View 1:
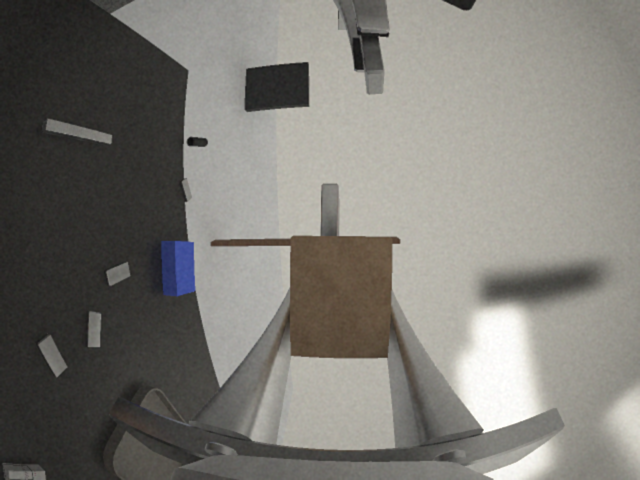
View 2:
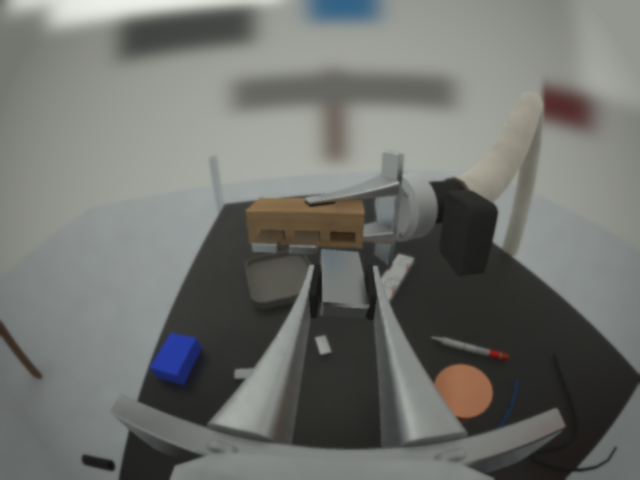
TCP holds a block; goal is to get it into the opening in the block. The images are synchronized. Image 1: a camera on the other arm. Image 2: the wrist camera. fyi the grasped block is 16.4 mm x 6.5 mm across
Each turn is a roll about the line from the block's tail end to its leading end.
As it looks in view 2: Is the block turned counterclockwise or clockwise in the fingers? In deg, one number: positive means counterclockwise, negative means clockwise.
-8

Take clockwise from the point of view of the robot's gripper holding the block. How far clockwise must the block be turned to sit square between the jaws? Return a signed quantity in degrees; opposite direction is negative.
-8

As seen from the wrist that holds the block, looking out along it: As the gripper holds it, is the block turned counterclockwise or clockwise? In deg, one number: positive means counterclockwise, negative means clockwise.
-8
